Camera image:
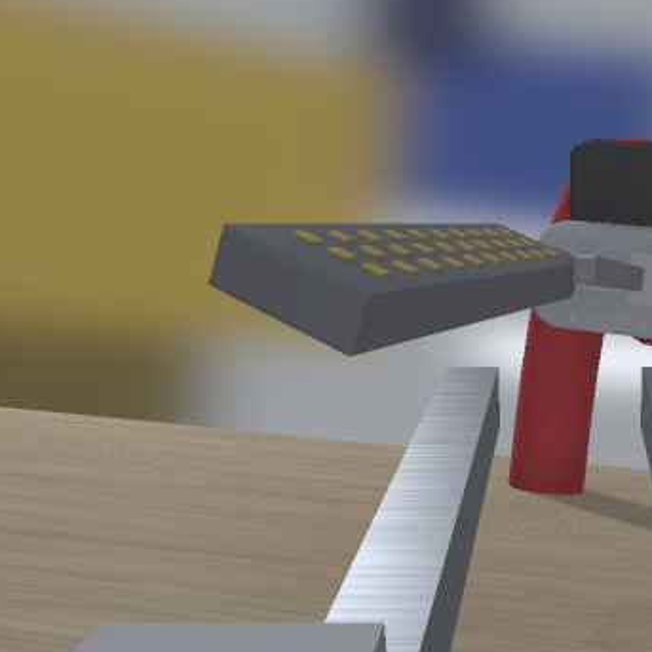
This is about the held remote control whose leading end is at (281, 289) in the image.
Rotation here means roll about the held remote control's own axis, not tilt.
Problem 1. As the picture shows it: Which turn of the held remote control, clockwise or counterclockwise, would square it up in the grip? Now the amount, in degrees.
counterclockwise, 18°
